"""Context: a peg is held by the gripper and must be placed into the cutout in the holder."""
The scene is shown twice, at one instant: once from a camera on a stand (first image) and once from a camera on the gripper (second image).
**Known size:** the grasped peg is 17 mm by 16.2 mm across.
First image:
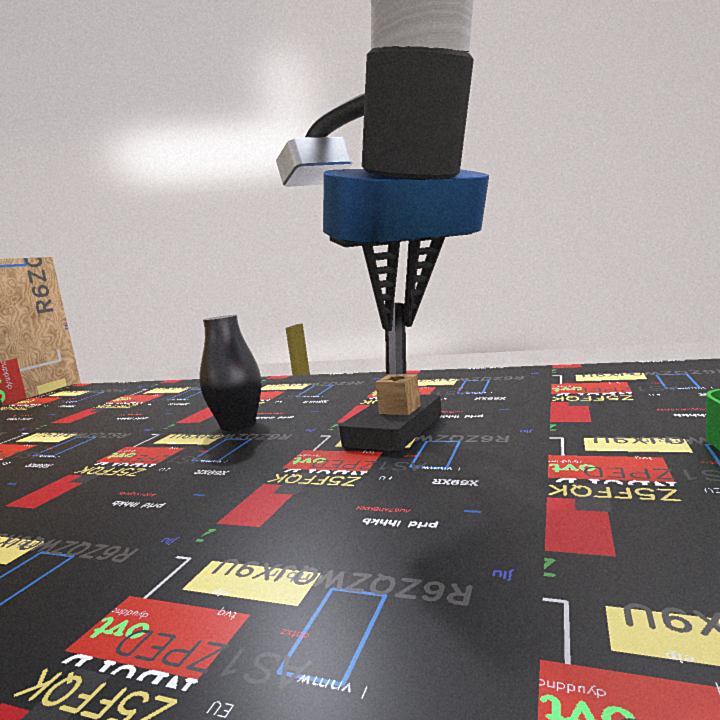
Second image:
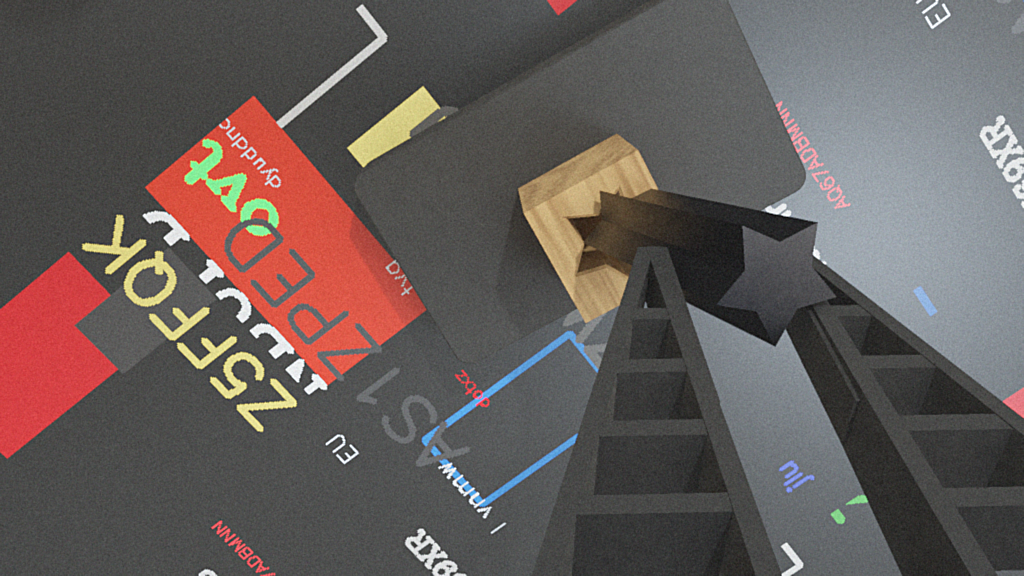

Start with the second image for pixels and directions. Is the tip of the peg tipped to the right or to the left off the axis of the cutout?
left

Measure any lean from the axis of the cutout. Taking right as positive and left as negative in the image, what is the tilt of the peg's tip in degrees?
-10°

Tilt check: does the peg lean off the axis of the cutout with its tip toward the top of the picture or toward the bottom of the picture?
down

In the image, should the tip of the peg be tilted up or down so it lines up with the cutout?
up

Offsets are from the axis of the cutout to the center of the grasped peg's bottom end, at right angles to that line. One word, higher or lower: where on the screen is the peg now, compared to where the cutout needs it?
higher

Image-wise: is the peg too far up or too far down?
Too far up
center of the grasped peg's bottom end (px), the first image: (396, 373)
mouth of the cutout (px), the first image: (396, 378)
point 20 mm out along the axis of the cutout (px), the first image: (393, 354)
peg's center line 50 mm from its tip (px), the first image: (395, 312)
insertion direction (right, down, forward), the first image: [0.12, 0.98, 0.18]
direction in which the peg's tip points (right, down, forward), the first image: [0.02, 1.00, 0.00]
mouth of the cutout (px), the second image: (611, 239)
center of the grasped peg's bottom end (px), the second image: (625, 226)
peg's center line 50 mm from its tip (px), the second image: (748, 269)
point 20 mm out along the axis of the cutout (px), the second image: (627, 266)
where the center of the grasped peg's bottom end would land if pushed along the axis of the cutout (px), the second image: (622, 223)
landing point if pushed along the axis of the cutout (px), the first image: (396, 377)
